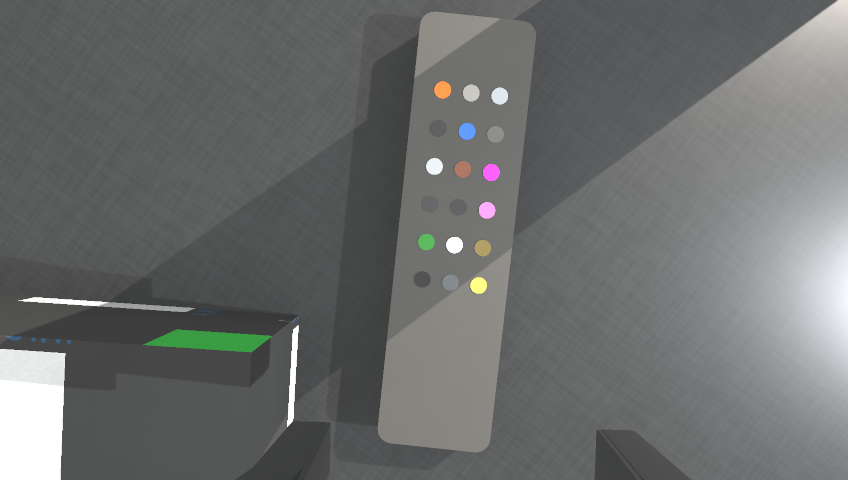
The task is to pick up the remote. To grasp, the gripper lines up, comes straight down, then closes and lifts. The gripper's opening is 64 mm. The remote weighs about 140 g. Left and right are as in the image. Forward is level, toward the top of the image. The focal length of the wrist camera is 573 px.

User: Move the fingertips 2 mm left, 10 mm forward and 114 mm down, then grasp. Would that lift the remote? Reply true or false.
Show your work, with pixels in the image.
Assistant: Open fingertips: (369, 326) and (514, 329)
Their height above the table: 11 mm
Way in: clear.
The fingers overlap it by 8 mm from their tips.
Width at the pads: 49 mm
Once gripped, the pads press on it about 5° from head-on.
Weight: about 140 g
Center of mass: (454, 234), 41 mm horizontally from the middle of where it's gripped
The pads can hold that.
Answer: true

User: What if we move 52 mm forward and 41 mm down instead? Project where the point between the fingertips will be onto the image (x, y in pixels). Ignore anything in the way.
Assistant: (454, 240)

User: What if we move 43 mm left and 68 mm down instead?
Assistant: (330, 380)

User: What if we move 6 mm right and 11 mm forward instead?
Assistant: (488, 417)

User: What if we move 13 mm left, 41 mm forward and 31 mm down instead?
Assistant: (410, 277)
